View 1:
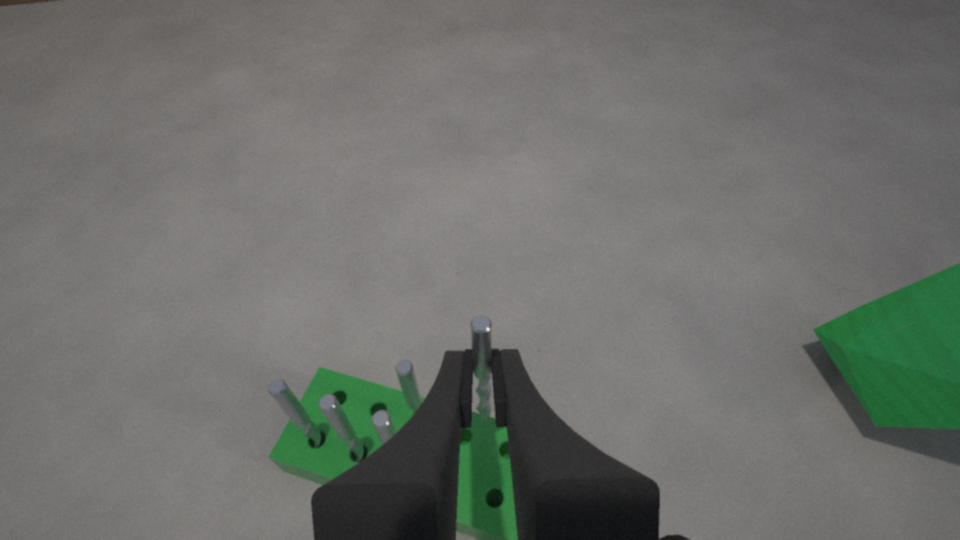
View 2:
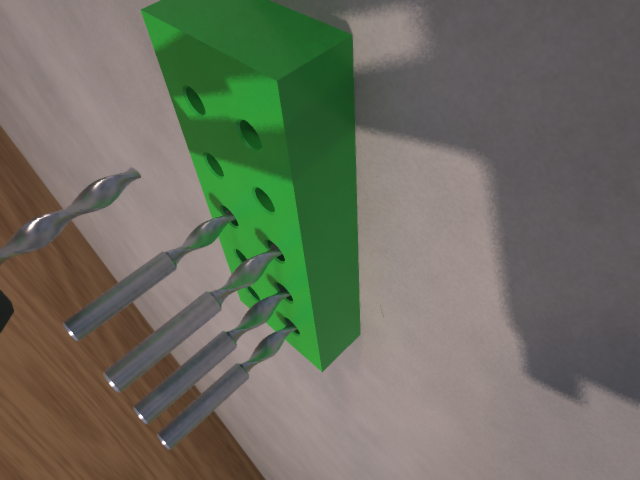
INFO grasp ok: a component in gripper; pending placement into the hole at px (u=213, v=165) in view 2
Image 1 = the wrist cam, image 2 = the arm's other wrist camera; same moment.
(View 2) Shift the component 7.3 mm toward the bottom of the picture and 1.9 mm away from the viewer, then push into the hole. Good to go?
Yes. It's already straight, so go ahead.
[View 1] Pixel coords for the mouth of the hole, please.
[462, 435]
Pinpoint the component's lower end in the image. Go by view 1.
[483, 415]
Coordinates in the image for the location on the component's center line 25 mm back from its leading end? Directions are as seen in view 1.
[482, 382]
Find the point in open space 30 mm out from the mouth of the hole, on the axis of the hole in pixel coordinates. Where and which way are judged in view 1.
[458, 400]
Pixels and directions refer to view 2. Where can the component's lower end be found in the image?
[135, 172]
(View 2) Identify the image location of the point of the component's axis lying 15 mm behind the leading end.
[67, 214]
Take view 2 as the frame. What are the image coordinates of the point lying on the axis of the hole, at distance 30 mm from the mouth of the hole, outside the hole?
[92, 246]
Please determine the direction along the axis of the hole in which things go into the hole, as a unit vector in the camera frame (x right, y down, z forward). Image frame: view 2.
[0.70, -0.58, 0.42]
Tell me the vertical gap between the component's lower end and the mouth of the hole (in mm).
15.3 mm
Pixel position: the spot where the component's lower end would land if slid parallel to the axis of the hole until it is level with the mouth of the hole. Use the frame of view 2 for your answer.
[196, 135]
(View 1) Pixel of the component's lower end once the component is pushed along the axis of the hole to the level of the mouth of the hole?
[483, 432]
